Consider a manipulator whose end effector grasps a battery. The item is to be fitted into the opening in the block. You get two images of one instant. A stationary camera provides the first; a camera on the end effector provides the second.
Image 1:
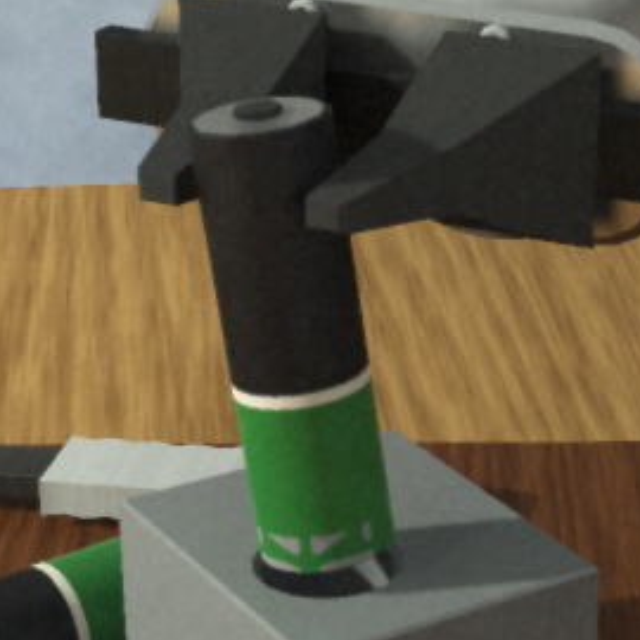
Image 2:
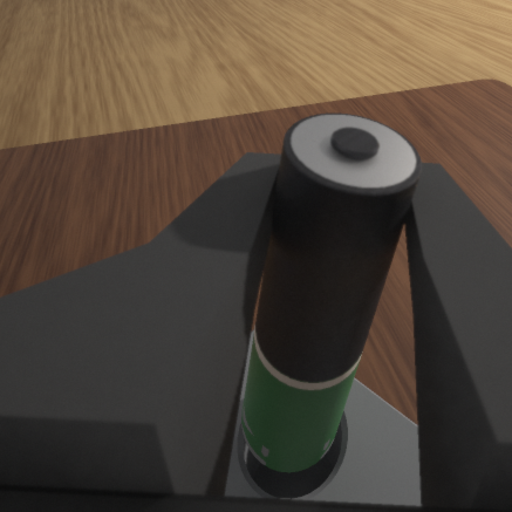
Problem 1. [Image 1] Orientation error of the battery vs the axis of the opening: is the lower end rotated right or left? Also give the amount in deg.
right, 7°
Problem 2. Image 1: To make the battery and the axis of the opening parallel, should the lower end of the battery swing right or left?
left
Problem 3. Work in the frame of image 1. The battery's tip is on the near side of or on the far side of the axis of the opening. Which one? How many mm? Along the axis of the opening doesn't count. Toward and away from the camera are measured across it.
near side, 2 mm
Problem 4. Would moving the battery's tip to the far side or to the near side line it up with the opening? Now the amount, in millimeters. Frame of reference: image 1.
far side, 2 mm
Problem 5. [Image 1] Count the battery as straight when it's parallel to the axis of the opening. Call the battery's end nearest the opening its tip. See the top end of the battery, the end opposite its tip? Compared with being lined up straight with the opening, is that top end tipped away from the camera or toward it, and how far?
Away from the camera, 3 degrees.
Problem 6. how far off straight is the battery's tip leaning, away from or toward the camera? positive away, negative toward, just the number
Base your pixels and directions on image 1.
-3°
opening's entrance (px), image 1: x=328, y=561
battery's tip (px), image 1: x=328, y=543
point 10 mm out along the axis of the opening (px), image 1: x=327, y=505
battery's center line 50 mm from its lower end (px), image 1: x=279, y=243
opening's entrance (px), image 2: x=293, y=432
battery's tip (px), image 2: x=290, y=413
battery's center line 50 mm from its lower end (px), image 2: x=330, y=244
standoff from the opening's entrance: 4 mm
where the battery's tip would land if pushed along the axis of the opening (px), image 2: x=290, y=424
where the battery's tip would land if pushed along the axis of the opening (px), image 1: x=328, y=566
